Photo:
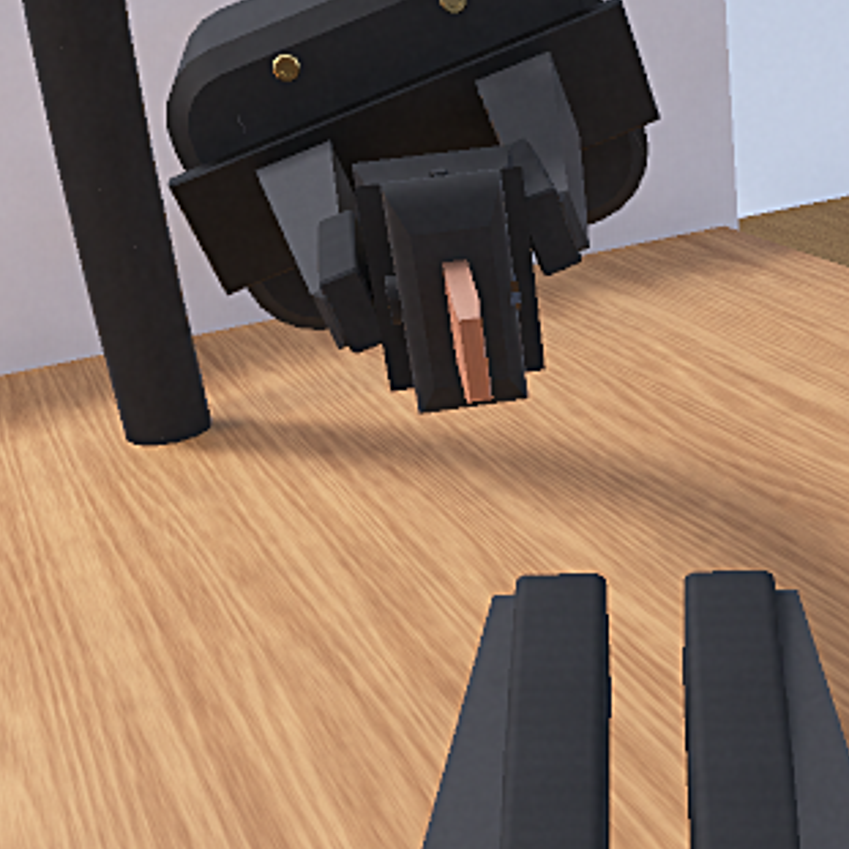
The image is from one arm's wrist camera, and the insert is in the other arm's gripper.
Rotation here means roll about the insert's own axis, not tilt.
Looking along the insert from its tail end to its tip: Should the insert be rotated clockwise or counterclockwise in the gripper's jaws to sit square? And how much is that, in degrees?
clockwise, 15 degrees
